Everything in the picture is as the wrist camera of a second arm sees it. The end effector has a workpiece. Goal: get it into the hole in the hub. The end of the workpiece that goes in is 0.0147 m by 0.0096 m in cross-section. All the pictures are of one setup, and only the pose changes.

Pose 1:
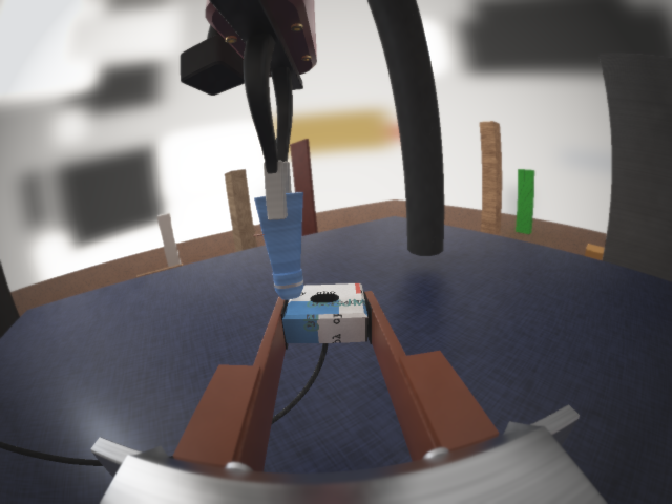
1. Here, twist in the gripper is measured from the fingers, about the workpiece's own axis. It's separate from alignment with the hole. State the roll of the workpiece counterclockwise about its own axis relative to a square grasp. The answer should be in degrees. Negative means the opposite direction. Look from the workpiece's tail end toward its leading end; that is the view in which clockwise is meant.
20

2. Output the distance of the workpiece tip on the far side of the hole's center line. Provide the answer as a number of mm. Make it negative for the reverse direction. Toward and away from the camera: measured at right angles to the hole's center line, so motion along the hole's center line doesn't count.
-2.0

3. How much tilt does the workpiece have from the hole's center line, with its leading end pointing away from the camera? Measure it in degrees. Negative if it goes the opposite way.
0

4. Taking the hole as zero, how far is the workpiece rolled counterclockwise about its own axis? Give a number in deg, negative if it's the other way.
20

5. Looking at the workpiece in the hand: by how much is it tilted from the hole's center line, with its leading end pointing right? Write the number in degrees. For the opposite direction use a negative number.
1
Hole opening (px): (324, 298)

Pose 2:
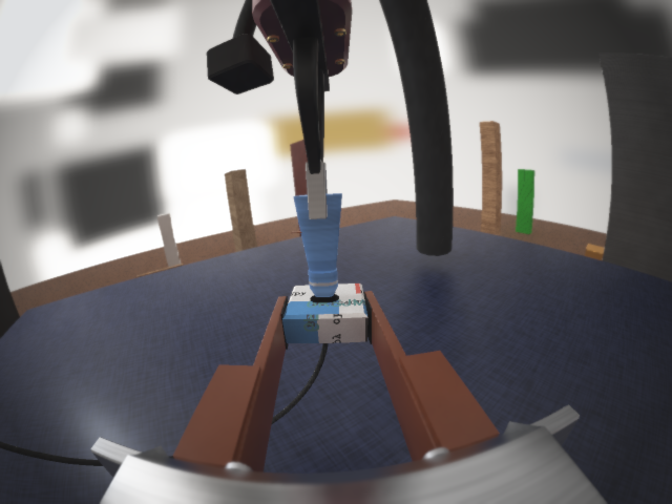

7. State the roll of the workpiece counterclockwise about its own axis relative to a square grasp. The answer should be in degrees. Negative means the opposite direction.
0

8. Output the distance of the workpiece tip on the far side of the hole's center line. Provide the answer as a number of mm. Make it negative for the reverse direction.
0.0

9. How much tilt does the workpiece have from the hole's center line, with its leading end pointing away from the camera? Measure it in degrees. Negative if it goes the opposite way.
0

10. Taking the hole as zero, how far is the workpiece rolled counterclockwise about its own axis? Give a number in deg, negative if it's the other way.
0

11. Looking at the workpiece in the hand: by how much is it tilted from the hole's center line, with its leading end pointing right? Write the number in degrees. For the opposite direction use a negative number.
0
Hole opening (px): (324, 298)

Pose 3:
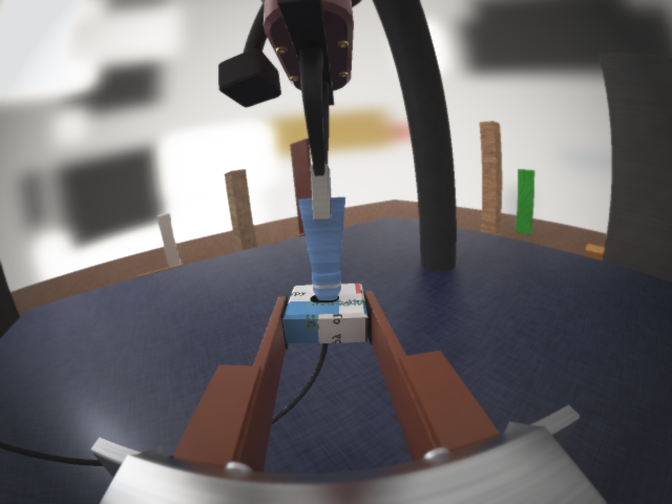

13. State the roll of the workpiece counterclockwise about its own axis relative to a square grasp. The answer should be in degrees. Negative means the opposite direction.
0

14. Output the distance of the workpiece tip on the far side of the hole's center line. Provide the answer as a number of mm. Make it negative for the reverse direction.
-0.9

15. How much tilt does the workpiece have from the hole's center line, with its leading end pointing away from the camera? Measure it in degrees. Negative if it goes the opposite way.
-6

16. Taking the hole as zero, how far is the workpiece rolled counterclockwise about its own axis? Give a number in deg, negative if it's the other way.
-1

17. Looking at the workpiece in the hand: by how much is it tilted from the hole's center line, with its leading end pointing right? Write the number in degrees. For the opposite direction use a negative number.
0
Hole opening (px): (324, 298)

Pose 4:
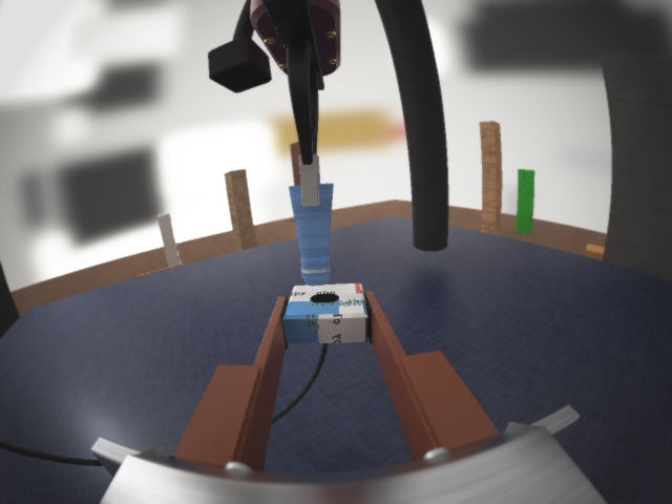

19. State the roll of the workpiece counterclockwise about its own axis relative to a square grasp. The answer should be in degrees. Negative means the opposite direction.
0

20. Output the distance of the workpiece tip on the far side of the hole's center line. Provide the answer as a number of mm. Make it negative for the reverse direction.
2.9

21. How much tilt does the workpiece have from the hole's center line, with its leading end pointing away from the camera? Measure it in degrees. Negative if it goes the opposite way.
-9

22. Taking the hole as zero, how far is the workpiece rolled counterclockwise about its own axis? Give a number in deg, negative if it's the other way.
0

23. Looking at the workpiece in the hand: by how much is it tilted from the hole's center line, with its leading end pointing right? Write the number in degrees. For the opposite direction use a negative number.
-1
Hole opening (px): (324, 298)

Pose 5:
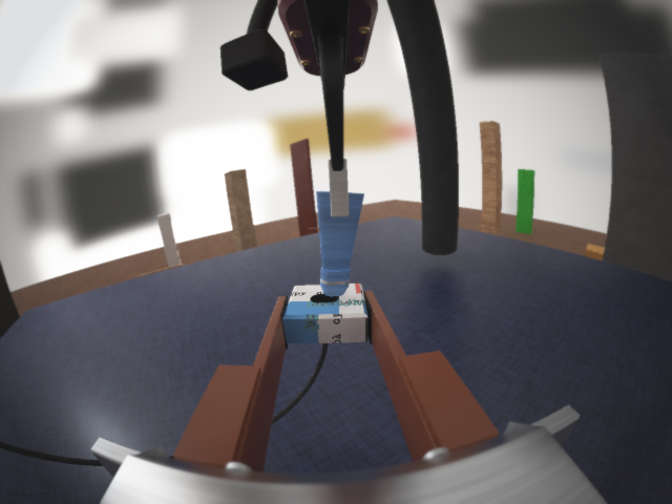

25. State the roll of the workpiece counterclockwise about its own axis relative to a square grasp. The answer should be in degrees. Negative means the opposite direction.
13

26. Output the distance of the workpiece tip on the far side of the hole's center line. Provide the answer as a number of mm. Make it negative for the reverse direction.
-1.6

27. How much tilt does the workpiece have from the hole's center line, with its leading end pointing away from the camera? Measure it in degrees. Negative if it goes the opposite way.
-1

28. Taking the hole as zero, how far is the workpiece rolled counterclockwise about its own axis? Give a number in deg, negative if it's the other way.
13

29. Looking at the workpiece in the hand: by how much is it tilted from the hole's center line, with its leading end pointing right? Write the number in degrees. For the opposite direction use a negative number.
-6
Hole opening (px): (324, 298)

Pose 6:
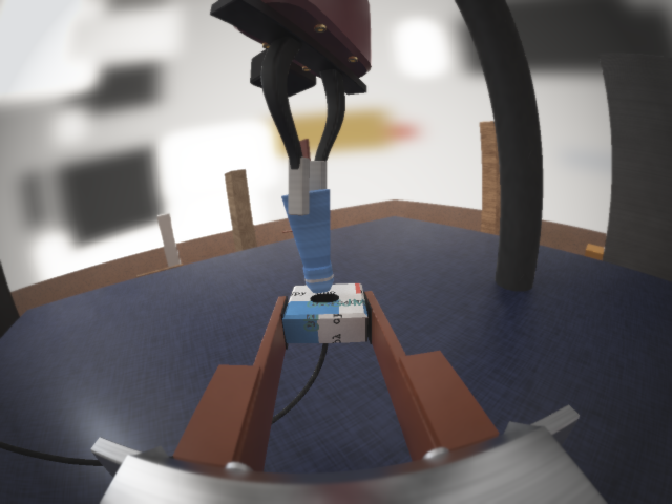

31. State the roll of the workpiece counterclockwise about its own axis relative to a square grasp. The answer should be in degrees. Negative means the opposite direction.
27

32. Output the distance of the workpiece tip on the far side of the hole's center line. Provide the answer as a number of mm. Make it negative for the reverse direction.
2.2

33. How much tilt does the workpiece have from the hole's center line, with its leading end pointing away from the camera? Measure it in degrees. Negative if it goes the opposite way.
3

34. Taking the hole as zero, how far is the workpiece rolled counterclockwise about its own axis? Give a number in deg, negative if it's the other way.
2

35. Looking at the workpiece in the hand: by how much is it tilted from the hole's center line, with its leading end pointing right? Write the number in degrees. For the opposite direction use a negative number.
5
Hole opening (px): (324, 298)

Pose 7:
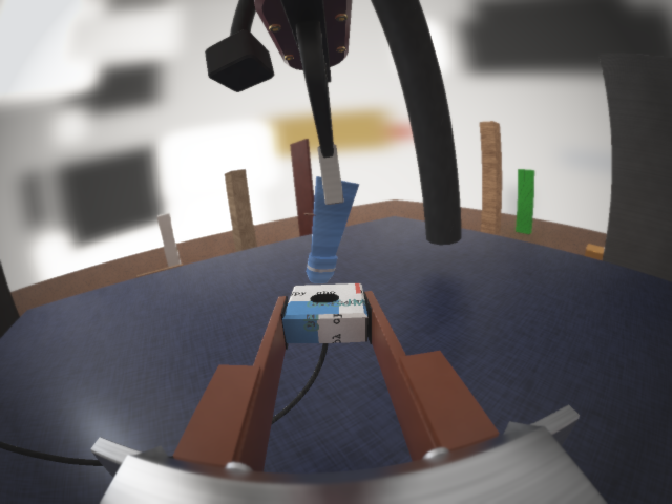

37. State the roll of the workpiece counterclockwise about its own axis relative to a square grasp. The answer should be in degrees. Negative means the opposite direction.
30

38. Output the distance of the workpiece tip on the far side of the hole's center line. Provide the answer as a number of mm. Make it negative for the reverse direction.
0.4

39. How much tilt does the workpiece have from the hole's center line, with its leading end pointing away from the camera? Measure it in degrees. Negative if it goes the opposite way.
2

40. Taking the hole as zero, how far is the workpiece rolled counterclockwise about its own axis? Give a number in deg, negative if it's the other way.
30

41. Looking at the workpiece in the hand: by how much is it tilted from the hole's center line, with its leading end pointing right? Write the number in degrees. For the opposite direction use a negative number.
-14
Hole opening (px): (324, 298)

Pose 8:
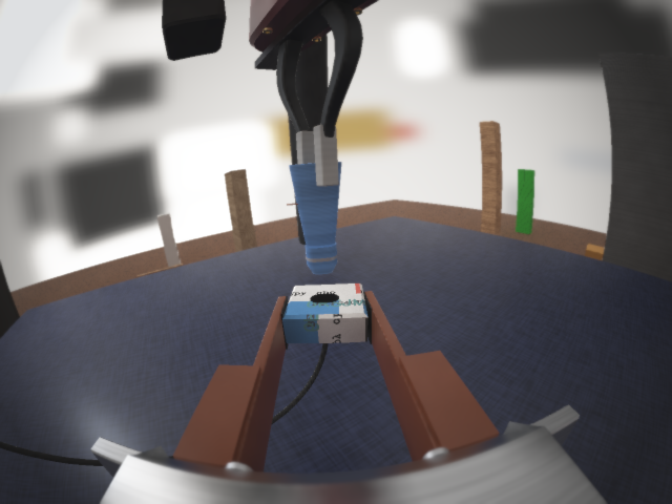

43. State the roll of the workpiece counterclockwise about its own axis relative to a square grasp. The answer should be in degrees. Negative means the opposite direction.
-28

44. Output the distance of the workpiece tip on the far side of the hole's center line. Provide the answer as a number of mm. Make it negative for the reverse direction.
-4.5

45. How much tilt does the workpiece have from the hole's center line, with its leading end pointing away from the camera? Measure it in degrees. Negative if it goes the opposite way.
3

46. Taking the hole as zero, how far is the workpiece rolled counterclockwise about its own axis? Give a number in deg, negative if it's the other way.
8

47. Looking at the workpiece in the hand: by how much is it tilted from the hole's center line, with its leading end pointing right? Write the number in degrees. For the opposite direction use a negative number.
0
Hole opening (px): (324, 298)
